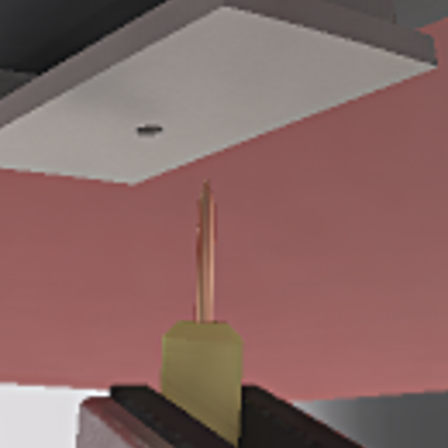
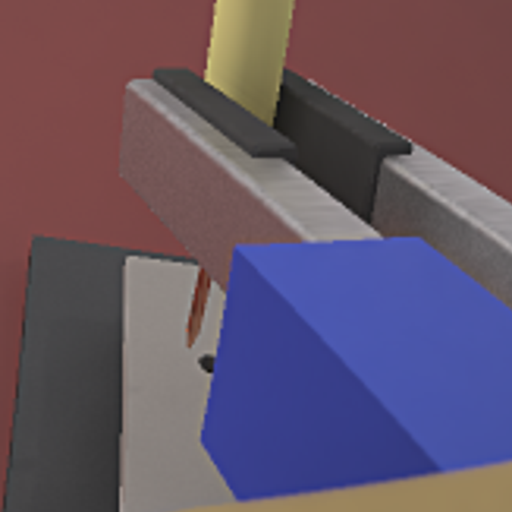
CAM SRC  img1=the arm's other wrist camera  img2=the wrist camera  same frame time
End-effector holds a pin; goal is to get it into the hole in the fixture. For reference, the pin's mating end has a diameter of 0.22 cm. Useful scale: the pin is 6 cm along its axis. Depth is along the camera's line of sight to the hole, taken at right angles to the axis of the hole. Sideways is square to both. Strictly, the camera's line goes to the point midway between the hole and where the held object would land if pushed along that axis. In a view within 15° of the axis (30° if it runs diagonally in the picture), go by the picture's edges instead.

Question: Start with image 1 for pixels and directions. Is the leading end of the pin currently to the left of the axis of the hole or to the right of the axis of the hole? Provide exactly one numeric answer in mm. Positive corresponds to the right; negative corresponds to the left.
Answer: 6.5
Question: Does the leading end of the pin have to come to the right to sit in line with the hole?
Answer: No
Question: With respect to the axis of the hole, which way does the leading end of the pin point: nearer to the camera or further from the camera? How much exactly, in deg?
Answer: Nearer, 11°
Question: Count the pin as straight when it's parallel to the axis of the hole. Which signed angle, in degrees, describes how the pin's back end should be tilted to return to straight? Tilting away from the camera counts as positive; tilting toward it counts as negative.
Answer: -11°
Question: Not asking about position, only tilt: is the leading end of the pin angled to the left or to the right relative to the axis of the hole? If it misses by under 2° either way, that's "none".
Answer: Right
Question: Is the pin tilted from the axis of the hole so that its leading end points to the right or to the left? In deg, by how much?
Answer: Right, 5°
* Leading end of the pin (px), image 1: (206,178)
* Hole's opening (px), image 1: (149,131)
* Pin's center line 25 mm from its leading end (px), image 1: (201,384)
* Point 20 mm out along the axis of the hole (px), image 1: (162,292)
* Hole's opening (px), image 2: (210,363)
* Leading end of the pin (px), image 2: (188,348)
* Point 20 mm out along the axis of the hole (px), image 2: (247,271)
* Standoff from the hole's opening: 6.2 mm
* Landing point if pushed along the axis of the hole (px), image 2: (178,375)
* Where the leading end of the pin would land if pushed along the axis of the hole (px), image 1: (201,129)
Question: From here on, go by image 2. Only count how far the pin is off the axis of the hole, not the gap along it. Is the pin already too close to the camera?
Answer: Yes
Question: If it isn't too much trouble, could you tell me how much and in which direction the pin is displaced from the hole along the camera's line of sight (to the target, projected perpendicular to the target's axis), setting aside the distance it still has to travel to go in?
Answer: 5.1 mm toward the camera
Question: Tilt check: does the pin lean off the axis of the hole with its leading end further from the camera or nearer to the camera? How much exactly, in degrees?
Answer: Nearer, 11°
